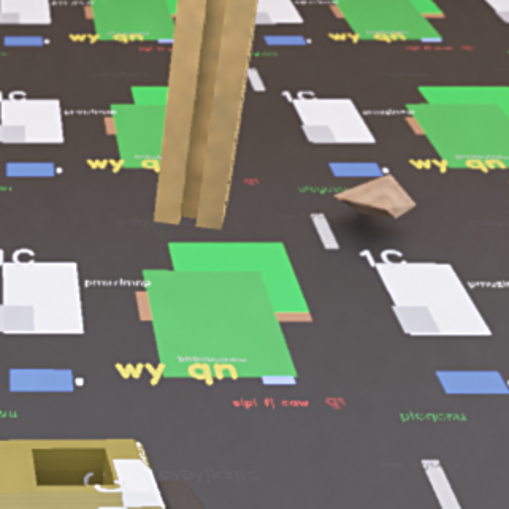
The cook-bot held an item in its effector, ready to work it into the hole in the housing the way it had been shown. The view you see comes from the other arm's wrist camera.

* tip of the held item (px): (191, 211)
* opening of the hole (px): (72, 466)
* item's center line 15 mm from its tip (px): (203, 116)
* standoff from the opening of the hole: 30.0 mm
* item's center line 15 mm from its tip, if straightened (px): (200, 111)
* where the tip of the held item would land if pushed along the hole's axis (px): (174, 388)
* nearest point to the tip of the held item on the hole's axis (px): (81, 264)
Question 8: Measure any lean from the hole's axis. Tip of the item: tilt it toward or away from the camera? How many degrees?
Toward, 10°
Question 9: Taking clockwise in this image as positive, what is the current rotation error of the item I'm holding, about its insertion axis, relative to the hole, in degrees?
+18°
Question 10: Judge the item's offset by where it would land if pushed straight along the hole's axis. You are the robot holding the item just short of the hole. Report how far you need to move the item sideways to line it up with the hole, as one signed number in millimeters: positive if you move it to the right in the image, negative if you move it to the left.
-14.7 mm
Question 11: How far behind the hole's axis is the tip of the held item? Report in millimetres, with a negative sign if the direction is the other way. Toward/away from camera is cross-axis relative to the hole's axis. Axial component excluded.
29.5
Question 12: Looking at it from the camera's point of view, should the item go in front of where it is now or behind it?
front
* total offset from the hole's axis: 33.0 mm
